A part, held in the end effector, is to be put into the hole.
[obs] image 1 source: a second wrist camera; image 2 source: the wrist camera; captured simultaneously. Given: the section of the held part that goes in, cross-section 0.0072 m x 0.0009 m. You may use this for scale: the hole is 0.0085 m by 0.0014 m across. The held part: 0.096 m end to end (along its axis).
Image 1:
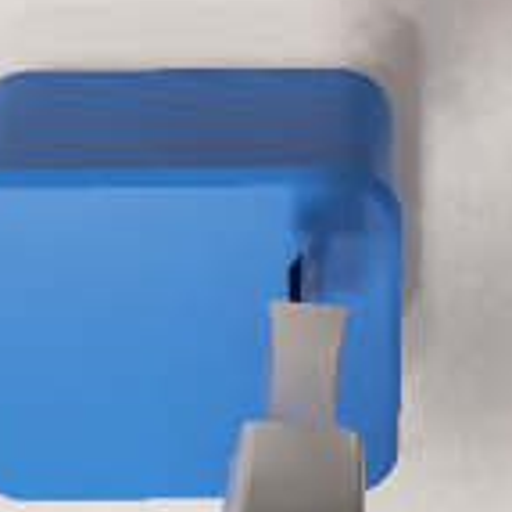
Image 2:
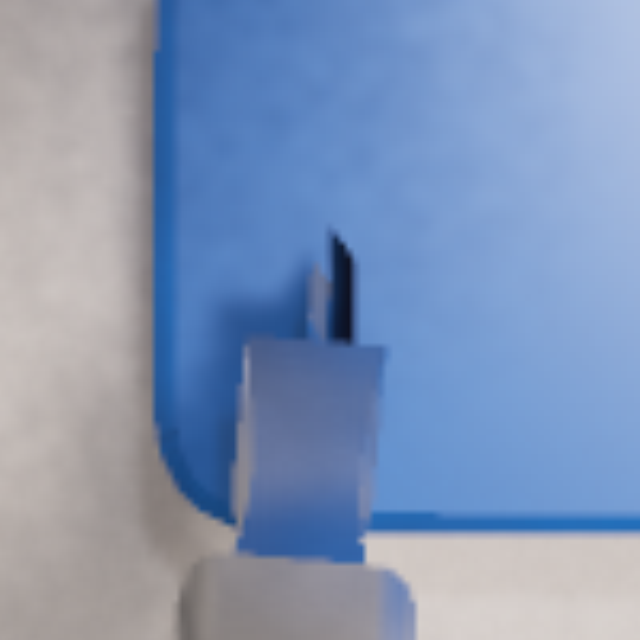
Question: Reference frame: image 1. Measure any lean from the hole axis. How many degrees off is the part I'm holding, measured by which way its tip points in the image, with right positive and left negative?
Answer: 1.7°
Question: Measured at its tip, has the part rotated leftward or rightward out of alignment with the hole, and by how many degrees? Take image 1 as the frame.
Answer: Rightward, 1.7°
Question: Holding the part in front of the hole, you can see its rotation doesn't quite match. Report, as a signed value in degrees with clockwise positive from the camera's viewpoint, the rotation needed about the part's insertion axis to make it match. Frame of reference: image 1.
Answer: -5.1 degrees
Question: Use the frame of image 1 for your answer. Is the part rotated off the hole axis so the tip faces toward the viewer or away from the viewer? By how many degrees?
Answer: away, 12.8°
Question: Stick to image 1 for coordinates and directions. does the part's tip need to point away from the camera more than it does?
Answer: no
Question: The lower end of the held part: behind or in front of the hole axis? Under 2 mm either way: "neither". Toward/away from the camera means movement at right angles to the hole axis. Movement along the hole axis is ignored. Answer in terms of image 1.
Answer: neither
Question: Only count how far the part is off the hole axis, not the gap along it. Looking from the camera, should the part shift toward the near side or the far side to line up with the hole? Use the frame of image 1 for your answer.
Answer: Far side
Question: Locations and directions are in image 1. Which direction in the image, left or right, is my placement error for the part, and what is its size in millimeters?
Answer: Right, 1 mm
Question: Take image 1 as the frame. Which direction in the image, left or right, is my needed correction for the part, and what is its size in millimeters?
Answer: Left, 1 mm
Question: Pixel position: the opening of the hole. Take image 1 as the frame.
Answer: [295, 289]
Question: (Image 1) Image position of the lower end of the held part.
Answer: [309, 292]
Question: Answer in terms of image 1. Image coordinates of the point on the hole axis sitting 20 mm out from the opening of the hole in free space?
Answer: [296, 411]
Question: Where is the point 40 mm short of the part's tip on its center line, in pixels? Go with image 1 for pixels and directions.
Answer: [296, 465]
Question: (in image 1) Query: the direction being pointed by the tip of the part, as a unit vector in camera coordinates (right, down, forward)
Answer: [0.00, -0.25, 0.97]
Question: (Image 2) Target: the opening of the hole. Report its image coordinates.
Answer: [342, 303]
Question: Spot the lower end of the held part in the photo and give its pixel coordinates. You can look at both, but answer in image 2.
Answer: [316, 320]
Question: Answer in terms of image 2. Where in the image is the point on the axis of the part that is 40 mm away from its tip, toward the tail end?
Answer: [293, 631]
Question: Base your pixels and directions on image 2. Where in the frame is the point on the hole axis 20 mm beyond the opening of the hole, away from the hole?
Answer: [322, 349]
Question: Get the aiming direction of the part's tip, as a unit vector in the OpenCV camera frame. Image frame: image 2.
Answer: [0.00, -0.25, 0.97]
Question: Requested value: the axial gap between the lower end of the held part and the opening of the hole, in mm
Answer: 2 mm
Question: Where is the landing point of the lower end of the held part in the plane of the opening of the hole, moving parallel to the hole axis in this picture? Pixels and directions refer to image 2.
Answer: [318, 316]
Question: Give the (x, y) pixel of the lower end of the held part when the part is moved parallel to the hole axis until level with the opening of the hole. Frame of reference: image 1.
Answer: [309, 282]
